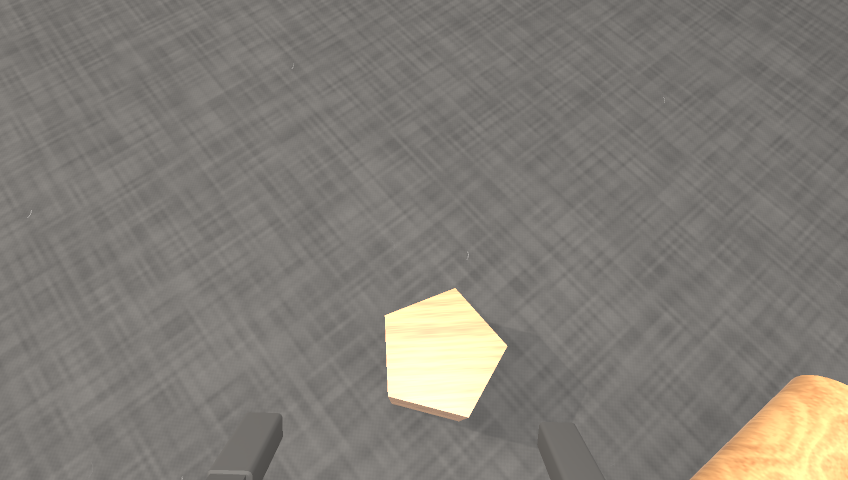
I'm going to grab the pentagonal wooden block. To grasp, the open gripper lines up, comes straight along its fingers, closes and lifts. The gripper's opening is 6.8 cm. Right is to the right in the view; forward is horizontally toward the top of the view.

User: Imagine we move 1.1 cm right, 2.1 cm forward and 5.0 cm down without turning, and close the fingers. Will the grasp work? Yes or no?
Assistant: Yes
